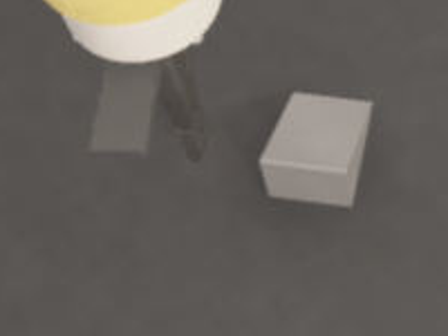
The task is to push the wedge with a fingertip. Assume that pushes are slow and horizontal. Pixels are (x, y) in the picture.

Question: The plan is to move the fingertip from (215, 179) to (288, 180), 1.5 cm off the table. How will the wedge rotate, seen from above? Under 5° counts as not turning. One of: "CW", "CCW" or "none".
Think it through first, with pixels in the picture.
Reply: In the picture, it goes mostly right.
The center of mass is at (316, 152).
The push's line passes below the center of mass.
Pushing right, below the center of mass, turns it counterclockwise.
Answer: CCW
